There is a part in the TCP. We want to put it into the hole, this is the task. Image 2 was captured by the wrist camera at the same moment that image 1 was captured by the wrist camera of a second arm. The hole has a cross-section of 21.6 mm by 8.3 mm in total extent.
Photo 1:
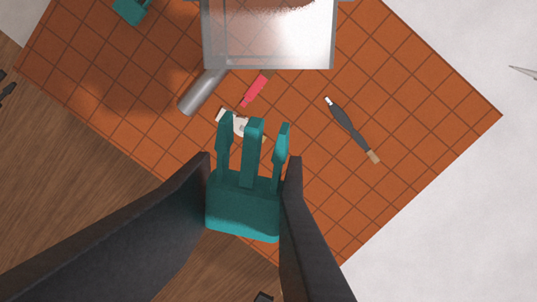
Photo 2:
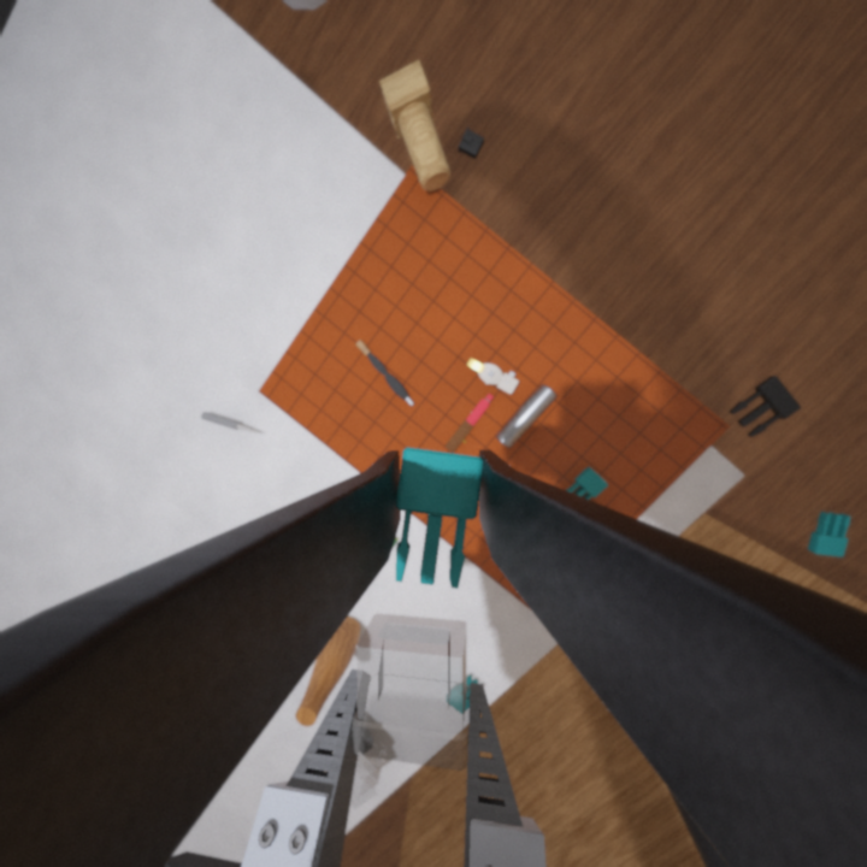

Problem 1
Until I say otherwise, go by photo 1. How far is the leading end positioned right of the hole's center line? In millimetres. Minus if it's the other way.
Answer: -3.8
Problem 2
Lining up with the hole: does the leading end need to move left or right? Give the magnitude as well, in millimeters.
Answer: 3.8 mm right
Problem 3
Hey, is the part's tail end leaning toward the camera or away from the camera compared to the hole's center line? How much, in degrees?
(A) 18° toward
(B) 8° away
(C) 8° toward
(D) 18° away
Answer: B
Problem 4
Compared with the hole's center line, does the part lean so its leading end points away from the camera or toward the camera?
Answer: Toward
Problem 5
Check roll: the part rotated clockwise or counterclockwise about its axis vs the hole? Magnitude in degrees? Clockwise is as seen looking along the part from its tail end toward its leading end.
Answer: 11° counterclockwise
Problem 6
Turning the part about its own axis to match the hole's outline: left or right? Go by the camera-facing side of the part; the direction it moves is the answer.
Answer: Right
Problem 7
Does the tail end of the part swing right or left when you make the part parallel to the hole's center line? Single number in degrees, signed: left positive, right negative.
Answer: -6
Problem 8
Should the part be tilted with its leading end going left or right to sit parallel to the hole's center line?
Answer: Left
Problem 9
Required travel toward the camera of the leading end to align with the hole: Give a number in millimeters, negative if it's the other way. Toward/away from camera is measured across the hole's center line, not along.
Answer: 0.2
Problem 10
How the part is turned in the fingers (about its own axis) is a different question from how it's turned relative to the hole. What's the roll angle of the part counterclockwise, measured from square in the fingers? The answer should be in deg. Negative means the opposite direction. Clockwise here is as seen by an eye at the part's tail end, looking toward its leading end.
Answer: 4
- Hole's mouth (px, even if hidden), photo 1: (268, 61)
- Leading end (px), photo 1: (254, 122)
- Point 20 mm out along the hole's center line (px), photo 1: (268, 133)
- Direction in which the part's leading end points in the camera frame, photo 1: [0.12, -0.84, -0.52]
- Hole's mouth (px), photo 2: (414, 633)
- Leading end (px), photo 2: (426, 580)
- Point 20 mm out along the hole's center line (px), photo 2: (414, 569)
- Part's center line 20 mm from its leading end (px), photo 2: (435, 514)
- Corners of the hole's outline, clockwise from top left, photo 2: (384, 622), (450, 628), (447, 645), (376, 638)
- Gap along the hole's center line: 16.7 mm
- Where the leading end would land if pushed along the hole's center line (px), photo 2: (426, 634)
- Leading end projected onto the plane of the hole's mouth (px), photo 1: (253, 61)
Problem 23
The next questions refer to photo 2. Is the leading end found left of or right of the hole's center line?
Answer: Right
